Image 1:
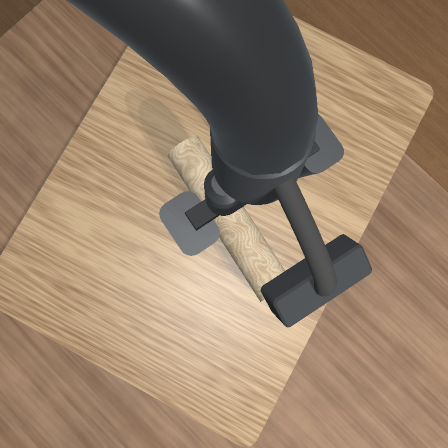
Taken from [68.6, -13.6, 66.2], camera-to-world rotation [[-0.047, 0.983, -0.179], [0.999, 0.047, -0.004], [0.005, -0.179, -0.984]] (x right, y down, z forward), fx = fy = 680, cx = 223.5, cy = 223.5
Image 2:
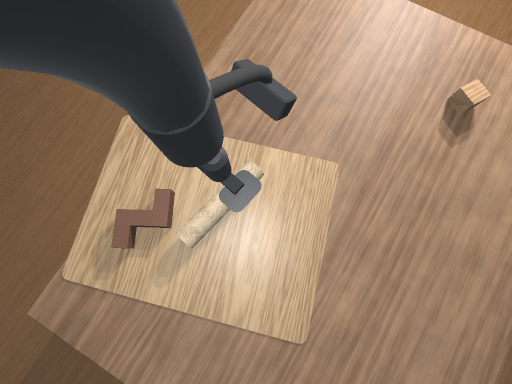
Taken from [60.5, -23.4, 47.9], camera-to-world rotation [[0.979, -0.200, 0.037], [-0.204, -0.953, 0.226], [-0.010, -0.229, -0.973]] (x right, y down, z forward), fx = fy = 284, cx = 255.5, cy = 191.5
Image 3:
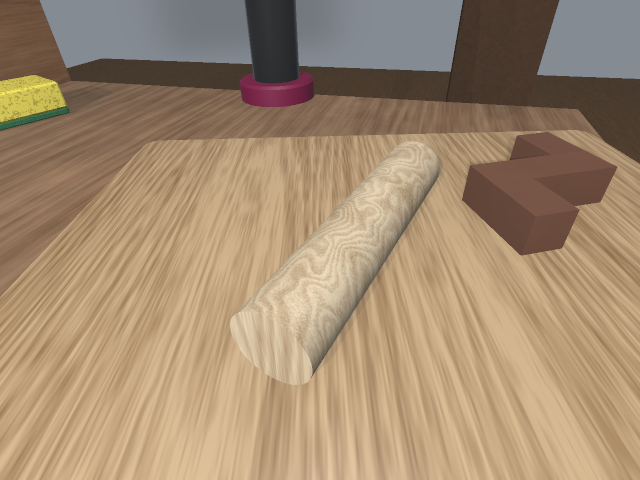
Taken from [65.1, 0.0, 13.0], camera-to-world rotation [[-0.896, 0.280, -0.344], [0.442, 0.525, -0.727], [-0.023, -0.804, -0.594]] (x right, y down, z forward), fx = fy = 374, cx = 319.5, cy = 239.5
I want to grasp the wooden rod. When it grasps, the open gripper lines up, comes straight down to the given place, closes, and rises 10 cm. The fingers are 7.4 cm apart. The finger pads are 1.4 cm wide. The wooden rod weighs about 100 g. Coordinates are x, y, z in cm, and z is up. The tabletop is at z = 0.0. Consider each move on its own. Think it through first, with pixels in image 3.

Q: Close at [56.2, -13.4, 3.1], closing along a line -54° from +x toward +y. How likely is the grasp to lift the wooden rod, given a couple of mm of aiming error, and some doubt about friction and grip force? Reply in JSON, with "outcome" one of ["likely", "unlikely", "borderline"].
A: Open fingertips: [299, 192] and [438, 226]
Their height above the table: 3.1 cm
Way in: clear.
The fingers overlap it by 0.5 cm from their tips.
They meet a corner or a slope.
That's too steep for friction to hold.
Answer: {"outcome": "unlikely"}

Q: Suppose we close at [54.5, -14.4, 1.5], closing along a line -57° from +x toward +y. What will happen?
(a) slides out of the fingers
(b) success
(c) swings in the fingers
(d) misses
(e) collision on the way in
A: Open fingertips: [322, 202] and [445, 236]
Their height above the table: 1.5 cm
Way in: clear.
The fingers overlap it by 2.2 cm from their tips.
Width at the pads: 3.5 cm
Once gripped, the pads press on it head-on.
Weight: about 100 g
Center of mass: [362, 230], 2.0 cm horizontally from the middle of where it's gripped
The pads can hold that.
Answer: b
